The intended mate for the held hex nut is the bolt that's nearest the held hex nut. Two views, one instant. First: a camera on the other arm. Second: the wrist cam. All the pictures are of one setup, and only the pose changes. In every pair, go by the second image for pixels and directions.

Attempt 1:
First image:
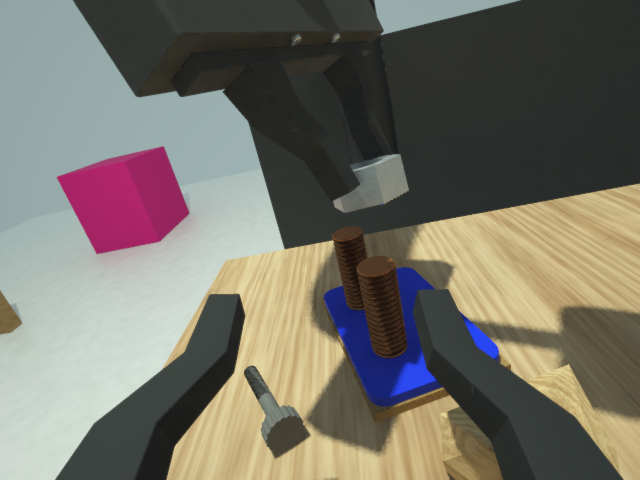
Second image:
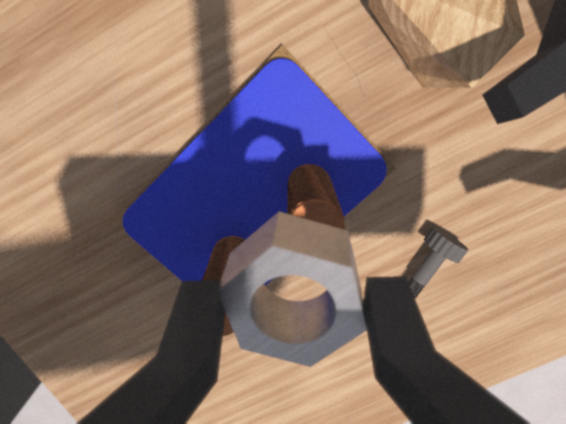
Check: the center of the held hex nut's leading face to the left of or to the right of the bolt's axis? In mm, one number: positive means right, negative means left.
-7
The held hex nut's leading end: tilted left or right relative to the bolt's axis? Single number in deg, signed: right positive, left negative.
5
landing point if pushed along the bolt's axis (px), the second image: (294, 228)

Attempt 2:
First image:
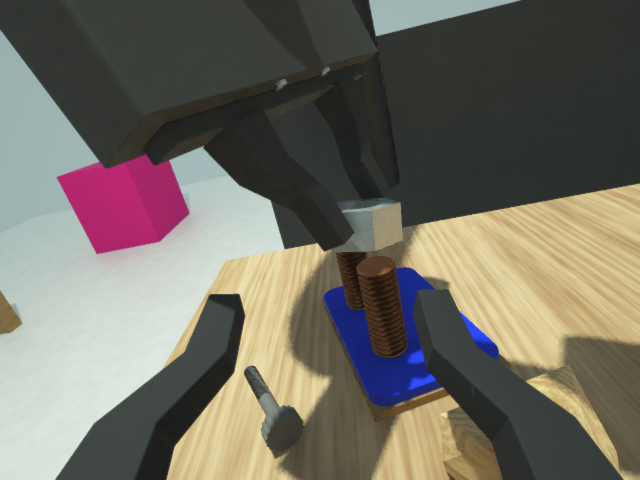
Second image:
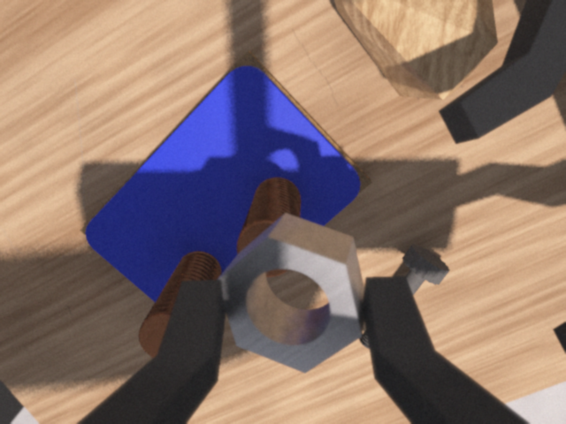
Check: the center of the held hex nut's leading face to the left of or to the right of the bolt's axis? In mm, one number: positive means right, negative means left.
11
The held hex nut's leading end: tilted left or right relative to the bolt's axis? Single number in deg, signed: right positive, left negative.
11
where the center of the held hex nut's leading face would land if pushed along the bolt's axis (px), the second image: (302, 248)

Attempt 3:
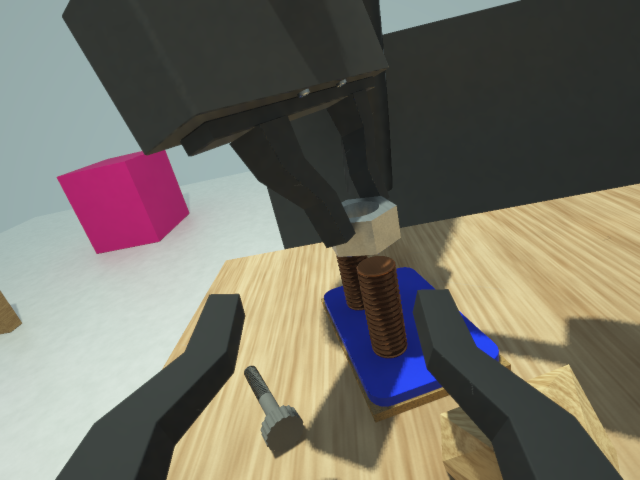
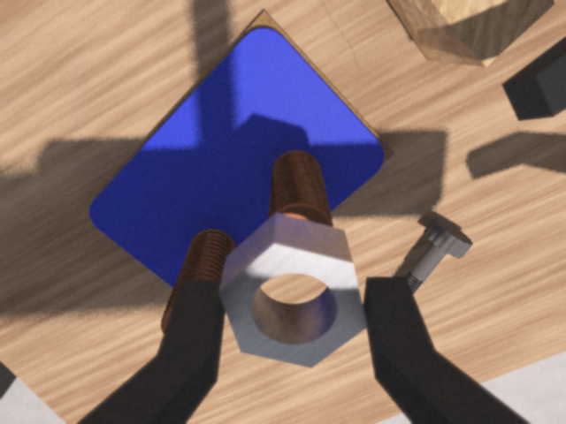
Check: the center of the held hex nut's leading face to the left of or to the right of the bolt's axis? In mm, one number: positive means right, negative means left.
-2
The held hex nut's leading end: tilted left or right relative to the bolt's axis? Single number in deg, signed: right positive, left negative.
0
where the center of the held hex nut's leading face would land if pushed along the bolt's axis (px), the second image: (292, 250)

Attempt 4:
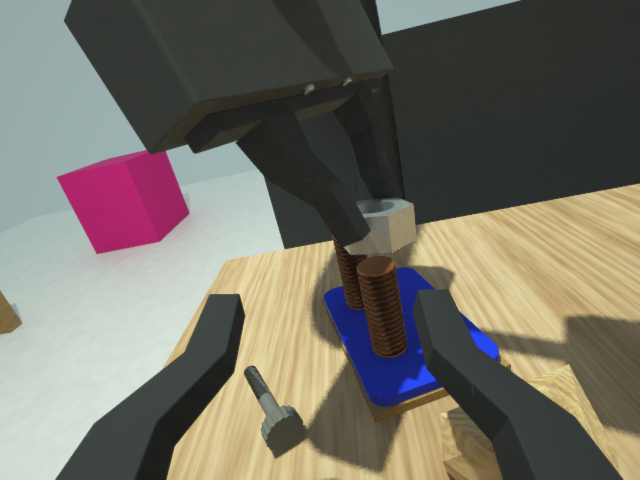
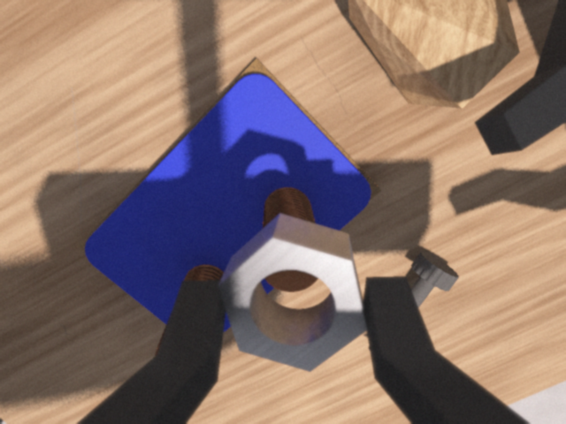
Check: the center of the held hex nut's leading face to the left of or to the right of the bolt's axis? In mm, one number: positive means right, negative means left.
1
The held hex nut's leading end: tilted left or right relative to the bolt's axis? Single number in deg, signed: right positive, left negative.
6
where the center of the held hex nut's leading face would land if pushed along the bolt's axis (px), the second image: (295, 255)
